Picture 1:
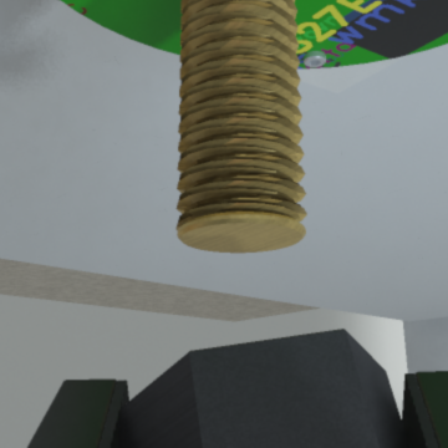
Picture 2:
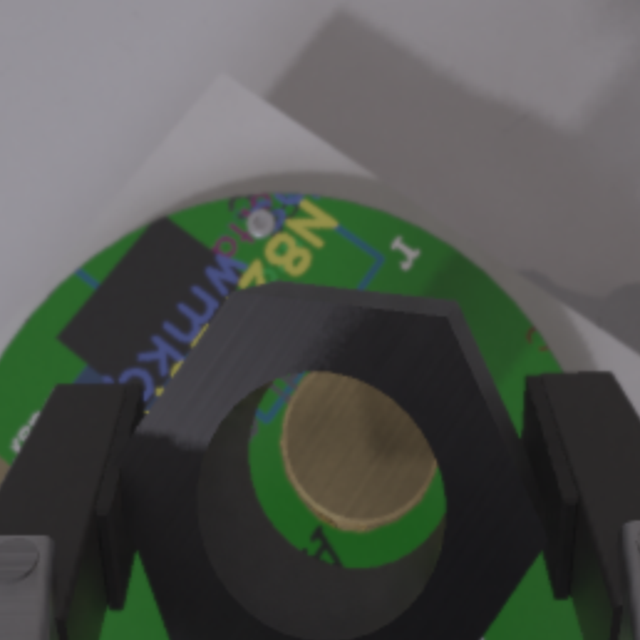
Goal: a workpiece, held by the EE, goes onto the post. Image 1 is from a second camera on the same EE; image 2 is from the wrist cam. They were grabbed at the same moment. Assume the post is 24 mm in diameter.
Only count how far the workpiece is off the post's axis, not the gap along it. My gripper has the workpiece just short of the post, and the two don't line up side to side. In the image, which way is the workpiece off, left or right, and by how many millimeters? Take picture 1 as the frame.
Right, 1.8 mm
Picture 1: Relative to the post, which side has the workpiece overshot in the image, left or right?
Right
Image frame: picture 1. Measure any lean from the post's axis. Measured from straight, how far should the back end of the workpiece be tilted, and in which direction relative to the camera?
17°, away from the camera
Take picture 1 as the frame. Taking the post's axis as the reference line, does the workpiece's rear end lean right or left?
Right
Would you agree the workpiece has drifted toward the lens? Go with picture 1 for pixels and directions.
Yes
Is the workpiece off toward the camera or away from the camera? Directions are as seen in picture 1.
toward the camera
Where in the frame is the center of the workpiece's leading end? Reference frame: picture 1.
[255, 389]
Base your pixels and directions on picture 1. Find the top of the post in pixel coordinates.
[241, 239]
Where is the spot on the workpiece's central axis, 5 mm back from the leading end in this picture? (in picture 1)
[261, 421]
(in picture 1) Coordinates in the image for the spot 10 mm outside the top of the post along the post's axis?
[242, 295]
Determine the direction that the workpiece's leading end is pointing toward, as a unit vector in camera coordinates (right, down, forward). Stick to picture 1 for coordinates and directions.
[-0.19, -0.77, 0.61]
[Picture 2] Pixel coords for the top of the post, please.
[361, 436]
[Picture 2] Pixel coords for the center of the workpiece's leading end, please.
[350, 455]
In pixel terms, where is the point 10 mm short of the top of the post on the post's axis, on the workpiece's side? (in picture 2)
[362, 429]
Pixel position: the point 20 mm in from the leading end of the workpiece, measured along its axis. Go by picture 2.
[319, 502]
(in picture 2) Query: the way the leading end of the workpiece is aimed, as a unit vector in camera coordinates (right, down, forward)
[0.18, 0.16, 0.97]
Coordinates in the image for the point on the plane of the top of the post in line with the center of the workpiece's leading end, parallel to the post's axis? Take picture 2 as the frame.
[348, 470]
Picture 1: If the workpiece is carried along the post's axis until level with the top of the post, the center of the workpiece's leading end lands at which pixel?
[251, 232]
